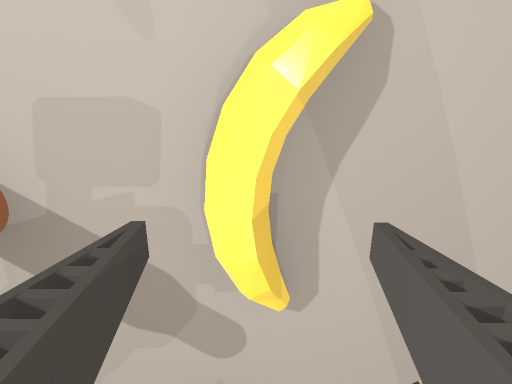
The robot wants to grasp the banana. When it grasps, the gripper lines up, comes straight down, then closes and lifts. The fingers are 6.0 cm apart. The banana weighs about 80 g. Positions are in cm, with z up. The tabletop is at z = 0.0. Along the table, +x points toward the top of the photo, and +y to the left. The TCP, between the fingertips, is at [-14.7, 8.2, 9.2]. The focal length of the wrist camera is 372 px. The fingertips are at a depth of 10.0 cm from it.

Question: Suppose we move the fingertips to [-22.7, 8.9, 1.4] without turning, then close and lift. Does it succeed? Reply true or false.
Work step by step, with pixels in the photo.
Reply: Open fingertips: [189, 301] and [300, 302]
Their height above the table: 1.4 cm
Way in: clear.
The fingers overlap it by 0.6 cm from their tips.
They meet a corner or a slope.
That's too steep for friction to hold.
Answer: false

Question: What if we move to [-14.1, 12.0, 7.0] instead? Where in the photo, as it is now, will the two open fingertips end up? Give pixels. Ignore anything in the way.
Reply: [46, 189] and [233, 190]

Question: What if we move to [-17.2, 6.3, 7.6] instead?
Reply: [225, 282] and [406, 284]

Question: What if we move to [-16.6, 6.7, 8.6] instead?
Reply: [208, 288] and [407, 289]
